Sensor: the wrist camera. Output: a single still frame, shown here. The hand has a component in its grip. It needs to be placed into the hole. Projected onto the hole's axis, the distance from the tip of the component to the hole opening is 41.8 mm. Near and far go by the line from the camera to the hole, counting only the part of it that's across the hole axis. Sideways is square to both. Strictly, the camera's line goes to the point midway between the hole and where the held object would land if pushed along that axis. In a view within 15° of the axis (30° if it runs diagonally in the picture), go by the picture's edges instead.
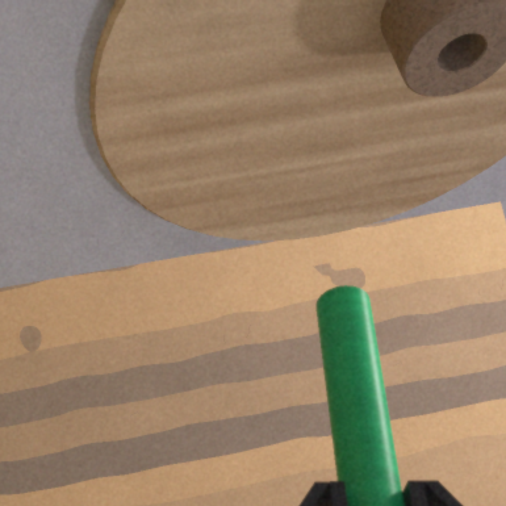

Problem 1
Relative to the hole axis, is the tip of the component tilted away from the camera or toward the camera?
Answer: away
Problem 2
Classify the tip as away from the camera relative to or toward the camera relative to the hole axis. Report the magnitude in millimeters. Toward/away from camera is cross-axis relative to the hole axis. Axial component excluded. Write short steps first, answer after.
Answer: Tip at (342, 302), hole at (461, 53)
Gap along the axis ≈ 41.8 mm
Pushed straight in, it lands at (260, 82)
Its miss has a component of 65.6 px toward the camera
Scale that way ≈ 4.15 px/mm
Offset = 65.6 / 4.15 = 15.8 mm
=> 15.8 mm toward
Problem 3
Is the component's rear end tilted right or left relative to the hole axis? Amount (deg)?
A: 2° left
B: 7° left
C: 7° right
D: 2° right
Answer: B
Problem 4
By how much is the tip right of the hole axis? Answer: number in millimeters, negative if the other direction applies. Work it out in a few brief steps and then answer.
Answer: Tip at (342, 302), hole at (461, 53)
Gap along the axis ≈ 41.8 mm
Pushed straight in, it lands at (260, 82)
Its miss has a component of 196.1 px left
Scale that way ≈ 6.66 px/mm
Offset = 196.1 / 6.66 = 29.4 mm
=> -29.4
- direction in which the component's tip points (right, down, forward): [0.01, -0.79, 0.62]
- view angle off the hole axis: 52°
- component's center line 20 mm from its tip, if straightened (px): (390, 429)
